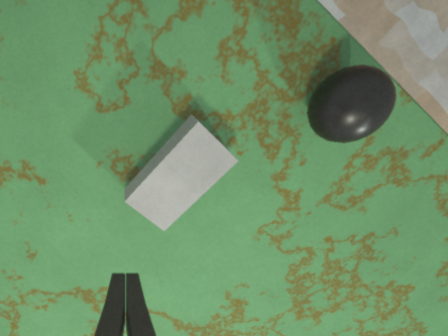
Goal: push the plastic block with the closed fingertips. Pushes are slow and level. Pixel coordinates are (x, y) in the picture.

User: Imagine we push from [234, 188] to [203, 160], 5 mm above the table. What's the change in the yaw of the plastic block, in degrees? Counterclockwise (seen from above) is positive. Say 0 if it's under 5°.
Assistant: 21
